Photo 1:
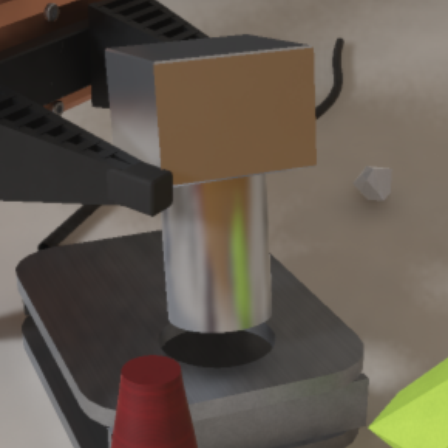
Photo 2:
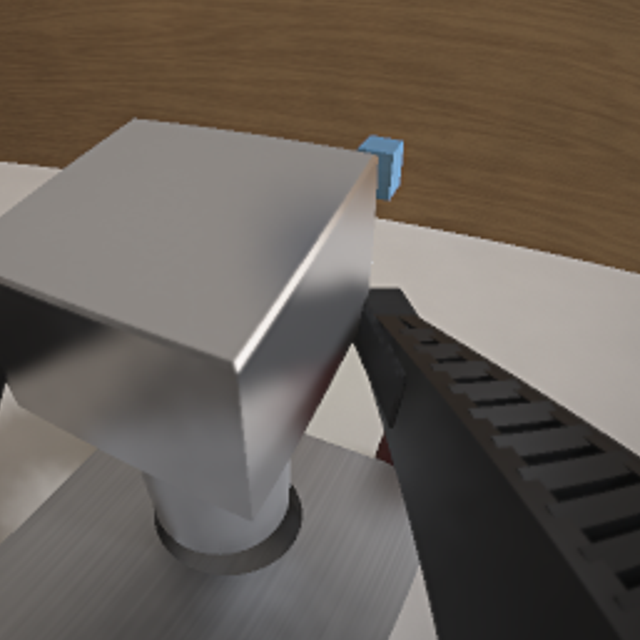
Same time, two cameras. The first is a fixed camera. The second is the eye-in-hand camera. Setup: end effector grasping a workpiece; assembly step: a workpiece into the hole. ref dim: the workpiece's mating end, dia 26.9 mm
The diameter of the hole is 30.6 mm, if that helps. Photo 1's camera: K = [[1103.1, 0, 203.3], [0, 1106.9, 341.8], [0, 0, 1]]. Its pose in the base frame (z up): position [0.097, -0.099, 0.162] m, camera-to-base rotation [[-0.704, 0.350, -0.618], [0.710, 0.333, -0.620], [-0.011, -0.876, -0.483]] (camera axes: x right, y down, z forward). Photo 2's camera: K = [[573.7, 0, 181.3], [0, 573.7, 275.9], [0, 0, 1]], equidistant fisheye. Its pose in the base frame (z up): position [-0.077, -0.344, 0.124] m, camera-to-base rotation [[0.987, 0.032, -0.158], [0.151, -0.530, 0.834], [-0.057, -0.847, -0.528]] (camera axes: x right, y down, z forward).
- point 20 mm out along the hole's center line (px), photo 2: [228, 449]
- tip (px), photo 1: [220, 314]
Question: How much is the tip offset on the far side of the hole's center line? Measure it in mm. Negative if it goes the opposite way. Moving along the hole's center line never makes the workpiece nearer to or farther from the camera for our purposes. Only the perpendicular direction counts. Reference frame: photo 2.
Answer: 0
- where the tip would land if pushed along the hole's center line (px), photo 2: [221, 511]
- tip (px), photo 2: [221, 493]
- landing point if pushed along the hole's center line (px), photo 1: [220, 336]
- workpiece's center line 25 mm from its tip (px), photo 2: [208, 420]
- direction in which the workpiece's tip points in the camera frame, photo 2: [0.14, 0.77, 0.62]
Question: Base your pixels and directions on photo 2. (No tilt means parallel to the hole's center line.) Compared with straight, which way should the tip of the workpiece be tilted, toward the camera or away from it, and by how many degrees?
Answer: Toward the camera, 7°
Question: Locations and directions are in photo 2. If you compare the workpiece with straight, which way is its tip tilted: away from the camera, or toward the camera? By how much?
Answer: Away from the camera, 7 degrees
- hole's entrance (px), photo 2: [228, 511]
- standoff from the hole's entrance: 6 mm
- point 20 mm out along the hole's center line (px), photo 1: [216, 268]
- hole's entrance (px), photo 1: [217, 338]
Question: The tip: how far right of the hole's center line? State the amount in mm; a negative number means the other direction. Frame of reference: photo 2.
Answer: -1
